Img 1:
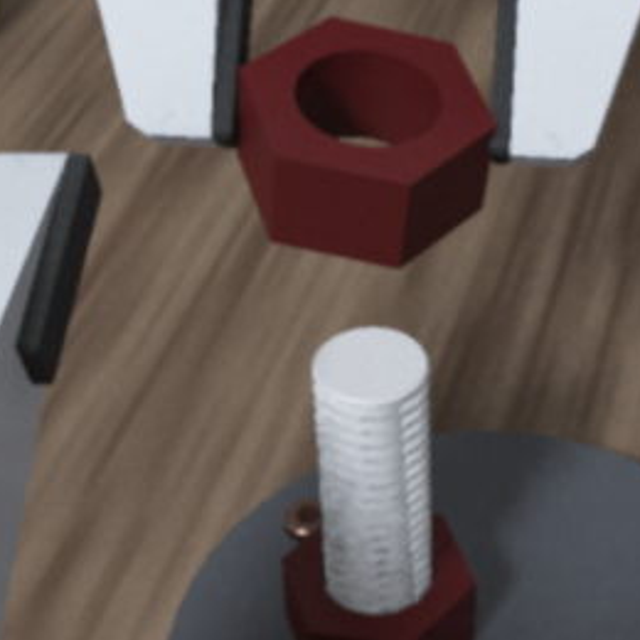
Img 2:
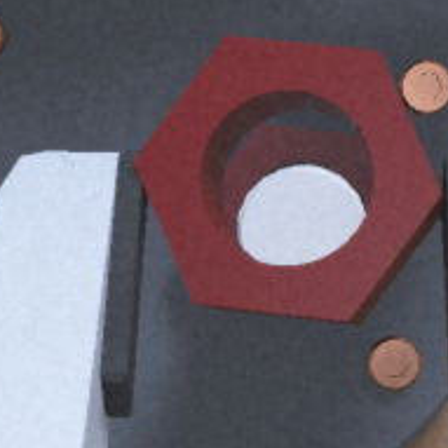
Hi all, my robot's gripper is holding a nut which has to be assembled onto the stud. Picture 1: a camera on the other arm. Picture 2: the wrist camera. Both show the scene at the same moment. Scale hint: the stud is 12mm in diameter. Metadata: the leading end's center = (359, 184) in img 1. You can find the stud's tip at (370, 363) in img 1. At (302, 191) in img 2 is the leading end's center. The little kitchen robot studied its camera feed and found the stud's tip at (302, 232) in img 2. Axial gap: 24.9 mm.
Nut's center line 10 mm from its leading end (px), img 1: (368, 98)
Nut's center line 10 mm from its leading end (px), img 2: (286, 177)
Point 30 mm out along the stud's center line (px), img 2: (304, 248)
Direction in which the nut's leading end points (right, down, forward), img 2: [0.11, 0.02, 0.99]
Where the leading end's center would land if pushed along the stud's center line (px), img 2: (301, 186)
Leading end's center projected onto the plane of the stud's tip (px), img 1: (367, 390)

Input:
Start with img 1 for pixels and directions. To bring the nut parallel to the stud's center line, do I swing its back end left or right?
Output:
Left

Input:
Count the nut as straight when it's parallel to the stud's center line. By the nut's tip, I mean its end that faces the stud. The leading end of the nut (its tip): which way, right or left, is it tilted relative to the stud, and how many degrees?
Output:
Left, 6°

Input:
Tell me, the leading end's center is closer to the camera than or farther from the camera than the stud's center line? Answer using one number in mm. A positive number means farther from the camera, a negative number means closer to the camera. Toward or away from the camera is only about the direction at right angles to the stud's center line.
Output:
-4

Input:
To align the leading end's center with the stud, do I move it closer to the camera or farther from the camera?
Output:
Farther

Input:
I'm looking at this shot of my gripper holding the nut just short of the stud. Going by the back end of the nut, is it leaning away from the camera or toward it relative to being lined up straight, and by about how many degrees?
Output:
Toward the camera, 8°

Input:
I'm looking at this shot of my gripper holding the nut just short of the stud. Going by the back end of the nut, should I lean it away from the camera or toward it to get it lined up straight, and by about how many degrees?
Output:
Away from the camera, 8°
